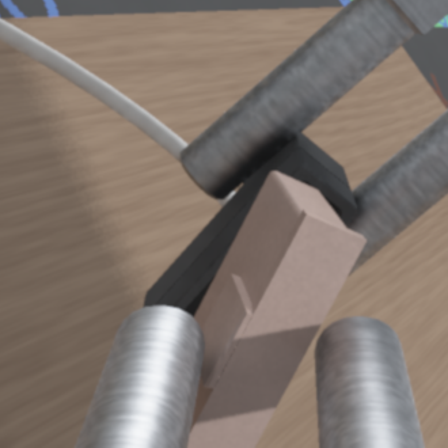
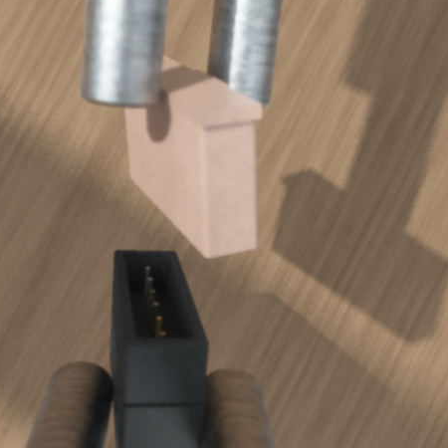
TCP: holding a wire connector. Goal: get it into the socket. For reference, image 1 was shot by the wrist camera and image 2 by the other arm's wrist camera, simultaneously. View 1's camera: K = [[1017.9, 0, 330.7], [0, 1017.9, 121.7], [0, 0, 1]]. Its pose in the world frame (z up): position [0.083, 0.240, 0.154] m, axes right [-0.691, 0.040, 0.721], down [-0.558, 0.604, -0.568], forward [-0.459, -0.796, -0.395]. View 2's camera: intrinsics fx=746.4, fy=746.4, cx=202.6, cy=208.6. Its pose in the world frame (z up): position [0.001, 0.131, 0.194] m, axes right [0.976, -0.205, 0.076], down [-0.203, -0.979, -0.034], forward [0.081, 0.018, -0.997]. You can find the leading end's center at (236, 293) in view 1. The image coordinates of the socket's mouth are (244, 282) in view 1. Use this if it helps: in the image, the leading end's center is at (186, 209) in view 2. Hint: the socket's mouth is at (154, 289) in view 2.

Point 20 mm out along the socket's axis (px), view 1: (245, 337)
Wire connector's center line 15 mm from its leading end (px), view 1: (254, 339)
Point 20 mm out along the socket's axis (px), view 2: (161, 179)
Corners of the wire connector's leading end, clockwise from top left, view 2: (129, 178), (172, 171), (259, 249), (206, 260)
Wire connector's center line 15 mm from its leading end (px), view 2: (181, 123)
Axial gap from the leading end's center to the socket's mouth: 15.6 mm
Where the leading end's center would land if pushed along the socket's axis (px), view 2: (180, 296)
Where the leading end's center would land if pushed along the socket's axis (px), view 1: (236, 254)
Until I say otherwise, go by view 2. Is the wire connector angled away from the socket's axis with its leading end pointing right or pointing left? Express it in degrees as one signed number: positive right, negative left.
7
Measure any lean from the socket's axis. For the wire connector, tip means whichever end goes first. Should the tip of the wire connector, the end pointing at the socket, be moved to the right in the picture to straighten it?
No
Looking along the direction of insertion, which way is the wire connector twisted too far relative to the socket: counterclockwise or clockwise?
counterclockwise
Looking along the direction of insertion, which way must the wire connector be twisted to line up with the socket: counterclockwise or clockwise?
clockwise
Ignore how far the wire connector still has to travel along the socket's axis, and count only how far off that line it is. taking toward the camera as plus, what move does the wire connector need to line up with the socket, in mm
-2.4 mm
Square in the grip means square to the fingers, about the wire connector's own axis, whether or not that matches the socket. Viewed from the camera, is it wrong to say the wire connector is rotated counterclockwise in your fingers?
Yes
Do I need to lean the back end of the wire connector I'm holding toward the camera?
No.
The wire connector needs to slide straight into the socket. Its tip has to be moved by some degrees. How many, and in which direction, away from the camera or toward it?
7 degrees, toward the camera.
